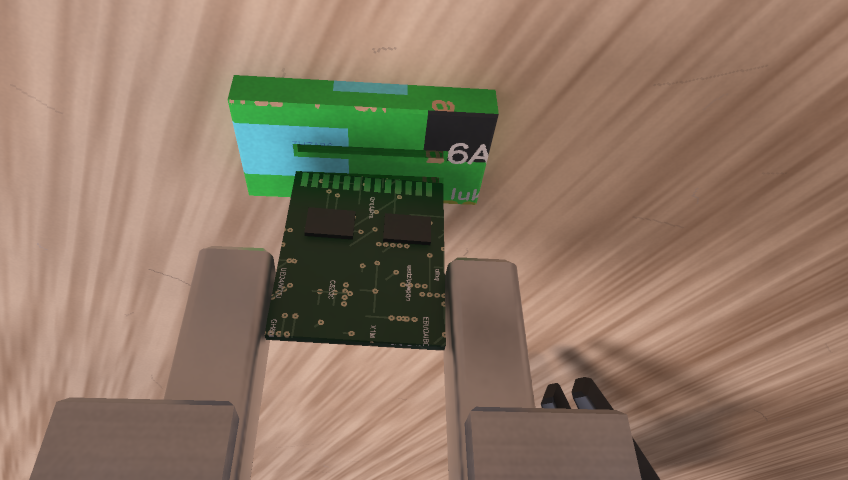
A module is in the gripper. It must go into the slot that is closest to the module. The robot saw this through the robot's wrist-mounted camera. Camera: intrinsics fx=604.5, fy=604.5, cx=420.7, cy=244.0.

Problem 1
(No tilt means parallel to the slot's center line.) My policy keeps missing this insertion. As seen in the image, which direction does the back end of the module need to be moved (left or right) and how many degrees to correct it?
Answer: Right, 2 degrees
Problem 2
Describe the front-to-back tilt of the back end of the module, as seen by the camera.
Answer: Leaning toward the camera
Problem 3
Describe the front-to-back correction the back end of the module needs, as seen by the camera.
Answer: Leaning away from the camera
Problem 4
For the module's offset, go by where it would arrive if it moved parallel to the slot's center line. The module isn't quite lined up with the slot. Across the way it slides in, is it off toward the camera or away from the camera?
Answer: away
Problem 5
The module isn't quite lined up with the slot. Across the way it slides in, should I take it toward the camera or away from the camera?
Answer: toward
